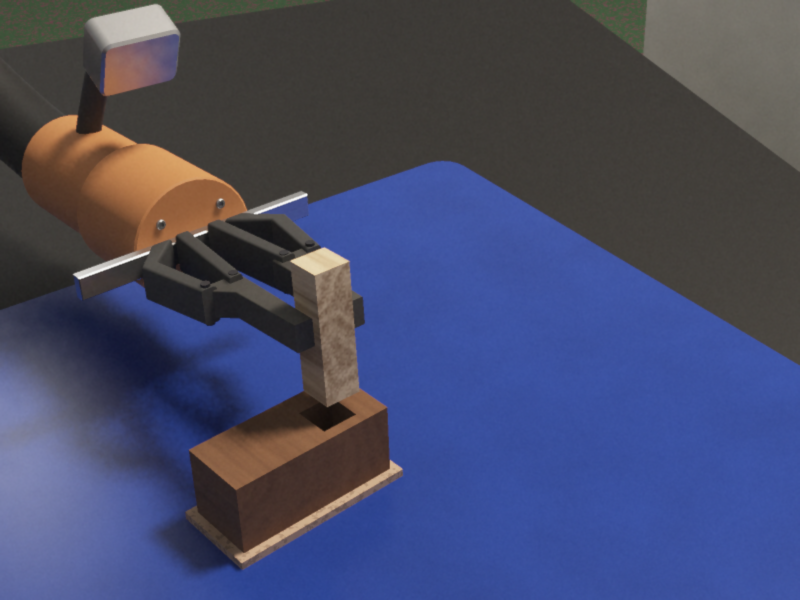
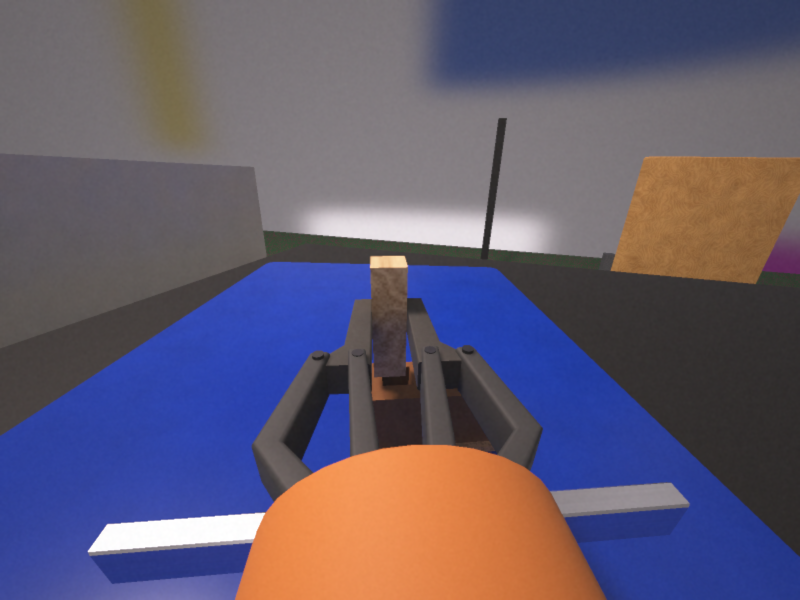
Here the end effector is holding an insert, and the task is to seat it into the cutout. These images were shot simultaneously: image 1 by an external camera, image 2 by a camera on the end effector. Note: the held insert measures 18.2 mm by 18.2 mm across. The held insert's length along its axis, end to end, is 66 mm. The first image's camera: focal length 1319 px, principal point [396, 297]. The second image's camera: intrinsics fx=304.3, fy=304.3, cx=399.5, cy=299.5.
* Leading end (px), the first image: [331, 391]
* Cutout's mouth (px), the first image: [327, 413]
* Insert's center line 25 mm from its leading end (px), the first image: [327, 343]
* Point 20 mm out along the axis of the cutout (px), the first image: [324, 378]
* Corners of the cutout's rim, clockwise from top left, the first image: [298, 413], [330, 396], [356, 414], [324, 431]
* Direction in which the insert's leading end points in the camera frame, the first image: [0.05, 0.87, 0.48]
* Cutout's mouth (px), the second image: [396, 375]
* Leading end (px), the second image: [389, 366]
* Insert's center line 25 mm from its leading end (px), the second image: [388, 331]
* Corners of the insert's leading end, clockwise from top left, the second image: [374, 358], [402, 357], [405, 376], [374, 377]
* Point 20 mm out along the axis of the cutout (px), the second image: [397, 347]
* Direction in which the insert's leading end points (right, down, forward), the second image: [-0.01, 0.90, 0.43]
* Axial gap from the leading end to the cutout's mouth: 0.0087 m
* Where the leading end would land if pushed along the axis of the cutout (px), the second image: [389, 378]
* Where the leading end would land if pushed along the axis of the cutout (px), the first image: [332, 406]
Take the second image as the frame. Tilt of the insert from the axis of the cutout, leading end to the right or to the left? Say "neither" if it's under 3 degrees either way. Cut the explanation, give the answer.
neither
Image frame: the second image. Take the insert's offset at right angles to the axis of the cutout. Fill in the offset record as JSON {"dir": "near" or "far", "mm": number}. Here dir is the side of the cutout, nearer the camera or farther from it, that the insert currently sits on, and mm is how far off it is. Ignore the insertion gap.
{"dir": "near", "mm": 3.2}
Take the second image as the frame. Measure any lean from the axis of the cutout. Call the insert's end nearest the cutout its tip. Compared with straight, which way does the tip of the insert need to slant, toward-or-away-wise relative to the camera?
Toward the camera
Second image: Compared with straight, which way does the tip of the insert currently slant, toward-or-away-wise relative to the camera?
Away from the camera
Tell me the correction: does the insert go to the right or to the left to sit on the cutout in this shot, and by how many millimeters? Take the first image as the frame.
To the left, 2.5 millimeters
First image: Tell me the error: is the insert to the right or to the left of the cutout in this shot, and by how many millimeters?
To the right, 2.5 millimeters
